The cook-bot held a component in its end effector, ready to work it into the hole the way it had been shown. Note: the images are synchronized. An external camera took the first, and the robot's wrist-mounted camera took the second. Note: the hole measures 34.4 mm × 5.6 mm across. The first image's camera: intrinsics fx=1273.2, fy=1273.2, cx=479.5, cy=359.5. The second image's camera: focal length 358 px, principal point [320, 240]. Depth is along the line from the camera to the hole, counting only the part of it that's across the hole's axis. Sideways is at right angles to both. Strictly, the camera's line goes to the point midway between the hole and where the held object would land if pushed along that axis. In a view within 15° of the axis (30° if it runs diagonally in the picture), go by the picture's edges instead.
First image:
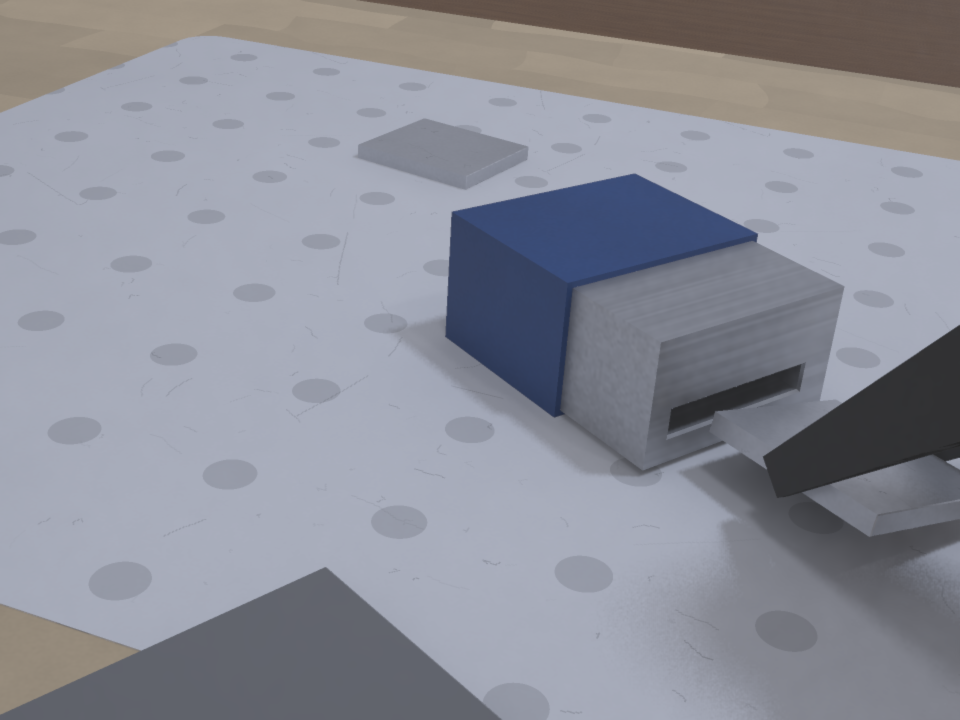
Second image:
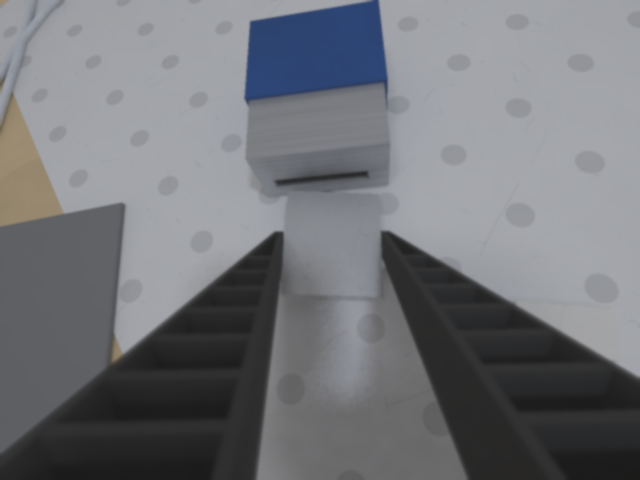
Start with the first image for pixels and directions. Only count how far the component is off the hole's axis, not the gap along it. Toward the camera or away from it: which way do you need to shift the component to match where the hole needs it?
Toward
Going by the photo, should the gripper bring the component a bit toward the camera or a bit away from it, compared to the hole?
A bit toward the camera, 4.1 mm.
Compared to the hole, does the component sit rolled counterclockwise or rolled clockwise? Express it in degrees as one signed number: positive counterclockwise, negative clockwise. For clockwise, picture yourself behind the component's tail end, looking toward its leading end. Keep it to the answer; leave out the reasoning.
-11
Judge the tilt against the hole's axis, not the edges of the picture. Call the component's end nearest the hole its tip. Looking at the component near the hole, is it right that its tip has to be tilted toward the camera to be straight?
Yes
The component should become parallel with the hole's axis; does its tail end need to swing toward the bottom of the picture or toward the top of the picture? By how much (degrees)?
0 deg
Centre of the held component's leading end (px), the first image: [774, 414]
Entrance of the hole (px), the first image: [738, 399]
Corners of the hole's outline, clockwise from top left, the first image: [673, 410], [803, 365], [798, 390], [669, 436]
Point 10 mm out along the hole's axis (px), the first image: [777, 424]
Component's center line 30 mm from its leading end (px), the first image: [899, 490]
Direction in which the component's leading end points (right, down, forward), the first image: [-0.54, -0.40, 0.74]
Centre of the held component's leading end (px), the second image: [333, 194]
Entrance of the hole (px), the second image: [321, 180]
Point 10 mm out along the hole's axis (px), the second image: [321, 204]
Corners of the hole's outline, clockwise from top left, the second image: [274, 180], [368, 171], [368, 179], [278, 188]
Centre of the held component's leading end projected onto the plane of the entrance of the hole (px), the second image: [332, 181]
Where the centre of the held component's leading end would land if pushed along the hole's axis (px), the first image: [752, 400]
